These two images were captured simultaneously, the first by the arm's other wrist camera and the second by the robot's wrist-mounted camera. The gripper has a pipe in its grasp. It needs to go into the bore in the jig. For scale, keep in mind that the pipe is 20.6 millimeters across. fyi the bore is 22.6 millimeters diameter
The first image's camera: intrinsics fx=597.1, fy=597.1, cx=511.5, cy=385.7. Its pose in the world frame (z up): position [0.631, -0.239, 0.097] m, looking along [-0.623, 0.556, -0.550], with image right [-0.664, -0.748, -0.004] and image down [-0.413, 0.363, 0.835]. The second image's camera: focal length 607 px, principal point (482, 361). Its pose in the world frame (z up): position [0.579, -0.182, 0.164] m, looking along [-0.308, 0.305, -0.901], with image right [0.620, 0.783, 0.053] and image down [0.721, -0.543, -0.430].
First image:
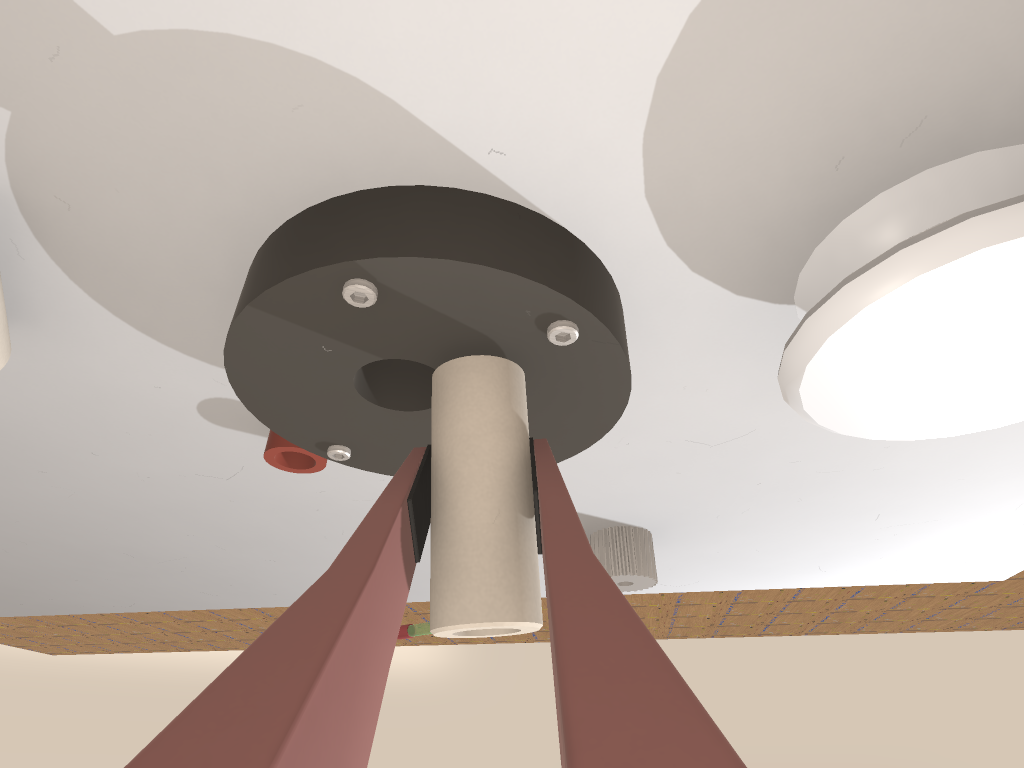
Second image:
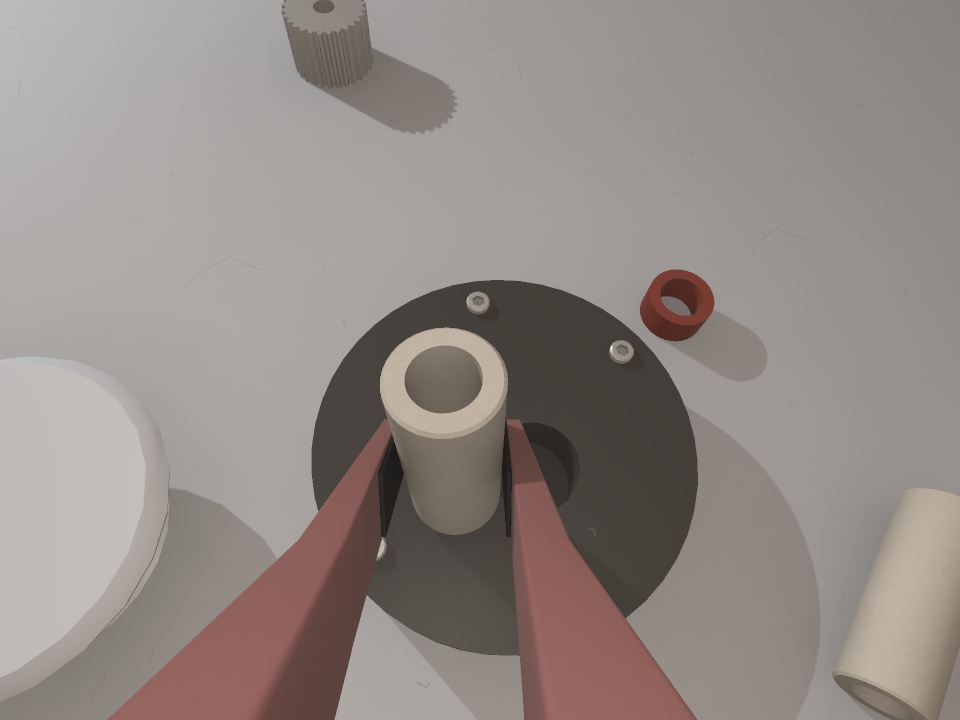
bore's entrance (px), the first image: (402, 386)
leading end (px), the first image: (478, 378)
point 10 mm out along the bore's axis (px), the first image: (397, 423)
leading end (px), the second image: (456, 490)
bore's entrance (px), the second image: (534, 466)
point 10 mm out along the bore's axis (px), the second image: (539, 454)
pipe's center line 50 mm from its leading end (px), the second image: (444, 386)
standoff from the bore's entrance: 3.1 mm
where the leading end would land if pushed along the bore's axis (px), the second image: (455, 493)
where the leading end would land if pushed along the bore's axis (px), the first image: (479, 367)
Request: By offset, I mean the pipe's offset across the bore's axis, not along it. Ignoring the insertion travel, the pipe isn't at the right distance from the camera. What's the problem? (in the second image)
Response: It's too close to the camera.
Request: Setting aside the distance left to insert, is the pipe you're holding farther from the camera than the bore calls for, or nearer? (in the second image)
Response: Nearer
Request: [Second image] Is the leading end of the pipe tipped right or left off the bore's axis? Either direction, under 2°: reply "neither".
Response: right
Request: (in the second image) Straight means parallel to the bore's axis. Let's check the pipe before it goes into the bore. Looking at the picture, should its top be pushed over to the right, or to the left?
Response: Right
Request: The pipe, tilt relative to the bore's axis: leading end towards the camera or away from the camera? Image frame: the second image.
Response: towards
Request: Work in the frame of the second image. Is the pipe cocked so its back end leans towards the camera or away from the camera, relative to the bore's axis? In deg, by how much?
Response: away, 5°
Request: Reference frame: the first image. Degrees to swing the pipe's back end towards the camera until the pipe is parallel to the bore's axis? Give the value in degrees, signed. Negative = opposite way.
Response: 5
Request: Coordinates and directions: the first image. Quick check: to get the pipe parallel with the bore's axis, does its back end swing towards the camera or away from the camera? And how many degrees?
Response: towards, 5°
